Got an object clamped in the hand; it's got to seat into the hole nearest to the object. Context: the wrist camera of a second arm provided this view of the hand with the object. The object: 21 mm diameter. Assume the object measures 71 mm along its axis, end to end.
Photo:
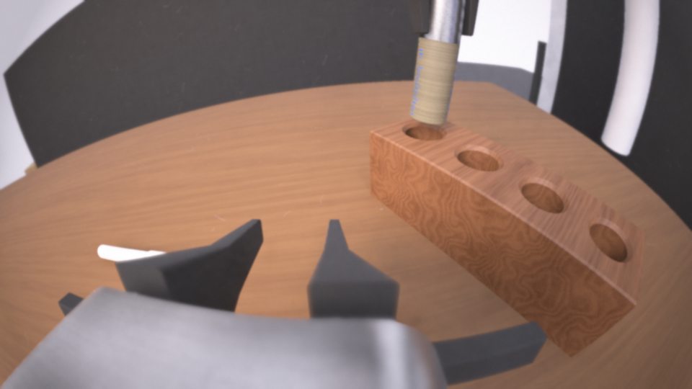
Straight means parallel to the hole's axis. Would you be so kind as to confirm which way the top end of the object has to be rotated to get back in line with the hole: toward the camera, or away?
Toward

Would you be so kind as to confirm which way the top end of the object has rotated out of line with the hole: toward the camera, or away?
Away

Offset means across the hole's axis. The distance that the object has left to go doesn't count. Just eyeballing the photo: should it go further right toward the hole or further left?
It should go further left.

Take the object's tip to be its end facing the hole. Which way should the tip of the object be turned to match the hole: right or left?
Right

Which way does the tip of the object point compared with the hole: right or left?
Left
